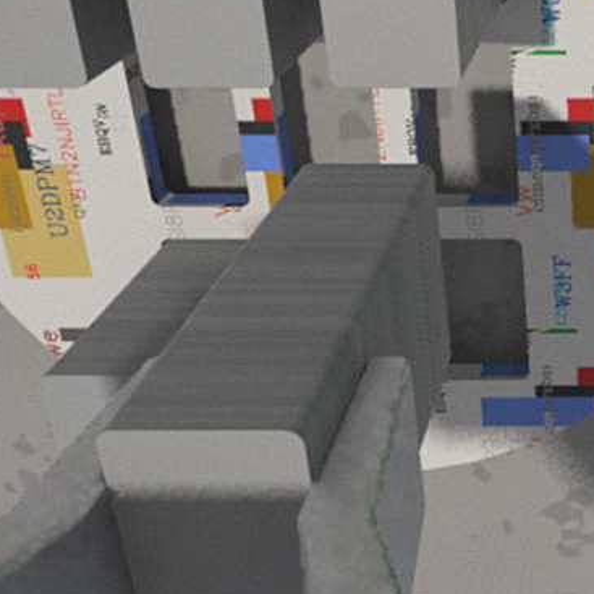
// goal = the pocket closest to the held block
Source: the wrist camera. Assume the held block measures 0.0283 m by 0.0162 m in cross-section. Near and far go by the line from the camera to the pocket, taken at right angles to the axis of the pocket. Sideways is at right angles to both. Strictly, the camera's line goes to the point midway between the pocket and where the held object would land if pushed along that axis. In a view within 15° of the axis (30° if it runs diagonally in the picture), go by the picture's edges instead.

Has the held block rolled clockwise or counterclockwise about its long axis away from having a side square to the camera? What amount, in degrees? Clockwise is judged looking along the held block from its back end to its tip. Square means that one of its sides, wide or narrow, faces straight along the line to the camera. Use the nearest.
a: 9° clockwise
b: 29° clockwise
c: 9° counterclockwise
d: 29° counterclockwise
d

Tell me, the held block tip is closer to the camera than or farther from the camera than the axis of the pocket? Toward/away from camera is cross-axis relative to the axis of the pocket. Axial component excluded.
farther

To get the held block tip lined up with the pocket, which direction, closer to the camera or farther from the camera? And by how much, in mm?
closer, 1.6 mm

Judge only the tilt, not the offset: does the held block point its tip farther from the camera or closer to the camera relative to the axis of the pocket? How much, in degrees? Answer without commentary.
0°
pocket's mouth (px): x=464, y=127
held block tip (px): x=378, y=266
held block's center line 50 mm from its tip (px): x=246, y=534
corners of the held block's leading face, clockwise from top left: x=299, y=163, x=433, y=163, x=451, y=362, x=328, y=362
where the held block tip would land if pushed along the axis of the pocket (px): x=447, y=129
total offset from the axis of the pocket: 2.9 mm
